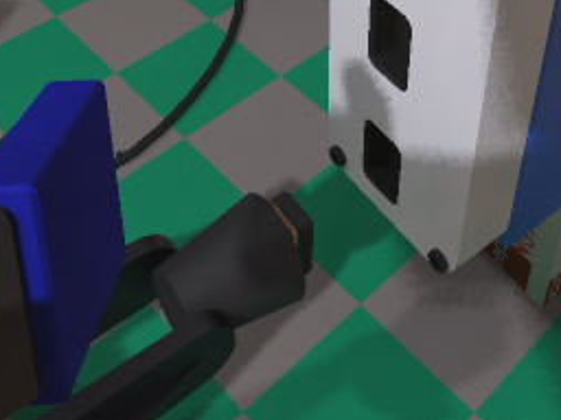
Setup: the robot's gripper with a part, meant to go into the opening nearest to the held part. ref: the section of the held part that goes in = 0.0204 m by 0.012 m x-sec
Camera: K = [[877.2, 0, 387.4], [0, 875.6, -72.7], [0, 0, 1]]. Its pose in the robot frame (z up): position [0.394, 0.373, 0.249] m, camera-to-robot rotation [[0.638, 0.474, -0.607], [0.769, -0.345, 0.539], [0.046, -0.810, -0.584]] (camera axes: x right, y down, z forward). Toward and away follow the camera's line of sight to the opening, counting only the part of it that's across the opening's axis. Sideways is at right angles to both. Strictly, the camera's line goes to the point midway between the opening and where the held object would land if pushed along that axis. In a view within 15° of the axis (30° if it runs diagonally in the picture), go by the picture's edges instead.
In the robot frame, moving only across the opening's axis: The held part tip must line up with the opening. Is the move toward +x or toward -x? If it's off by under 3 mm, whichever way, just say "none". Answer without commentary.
none

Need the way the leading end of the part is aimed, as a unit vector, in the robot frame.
[0.00, 1.00, -0.04]

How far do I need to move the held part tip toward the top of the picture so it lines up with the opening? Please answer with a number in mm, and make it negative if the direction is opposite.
3.3

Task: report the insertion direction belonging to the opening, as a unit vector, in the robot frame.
[0.00, 1.00, 0.00]

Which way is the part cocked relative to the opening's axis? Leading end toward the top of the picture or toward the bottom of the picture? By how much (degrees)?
1.2° down

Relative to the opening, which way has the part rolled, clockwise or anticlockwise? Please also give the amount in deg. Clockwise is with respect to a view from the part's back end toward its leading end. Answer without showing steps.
0.0°

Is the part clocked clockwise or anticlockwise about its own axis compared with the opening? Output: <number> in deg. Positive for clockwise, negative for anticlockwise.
0.0

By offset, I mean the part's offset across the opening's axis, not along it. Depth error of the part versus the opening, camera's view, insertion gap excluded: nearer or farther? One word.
farther

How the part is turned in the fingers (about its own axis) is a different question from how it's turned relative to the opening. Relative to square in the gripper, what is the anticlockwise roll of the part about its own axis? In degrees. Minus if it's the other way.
0.0

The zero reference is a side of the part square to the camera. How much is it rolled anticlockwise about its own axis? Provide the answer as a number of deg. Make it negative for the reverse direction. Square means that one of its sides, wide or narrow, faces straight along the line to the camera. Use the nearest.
30.7

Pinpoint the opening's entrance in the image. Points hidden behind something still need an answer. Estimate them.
[381, 162]

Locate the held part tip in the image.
[299, 230]

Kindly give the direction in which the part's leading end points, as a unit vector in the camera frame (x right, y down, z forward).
[0.77, -0.31, 0.56]

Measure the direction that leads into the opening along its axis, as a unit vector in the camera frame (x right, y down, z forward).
[0.77, -0.34, 0.54]

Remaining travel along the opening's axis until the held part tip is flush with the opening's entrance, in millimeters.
26.8 mm

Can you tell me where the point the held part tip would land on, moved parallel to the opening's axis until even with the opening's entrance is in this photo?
[384, 175]

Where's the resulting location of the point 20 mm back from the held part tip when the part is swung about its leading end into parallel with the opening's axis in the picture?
[227, 277]

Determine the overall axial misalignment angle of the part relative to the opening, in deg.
2.2
